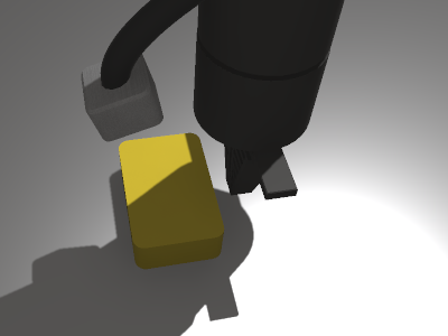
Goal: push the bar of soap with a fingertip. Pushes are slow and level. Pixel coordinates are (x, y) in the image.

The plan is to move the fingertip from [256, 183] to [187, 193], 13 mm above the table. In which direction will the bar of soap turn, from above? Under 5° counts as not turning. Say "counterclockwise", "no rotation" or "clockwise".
no rotation
